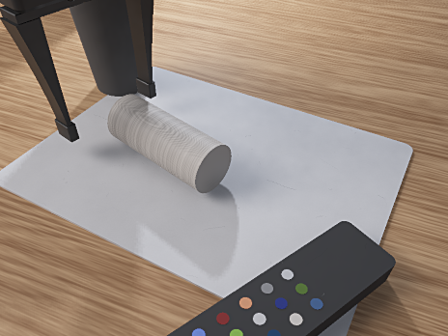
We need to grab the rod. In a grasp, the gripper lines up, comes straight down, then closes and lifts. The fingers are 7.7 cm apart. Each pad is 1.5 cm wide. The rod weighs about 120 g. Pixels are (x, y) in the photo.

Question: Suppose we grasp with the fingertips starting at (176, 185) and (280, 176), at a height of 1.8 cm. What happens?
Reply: A finger catches its edge, and pushes it aside.
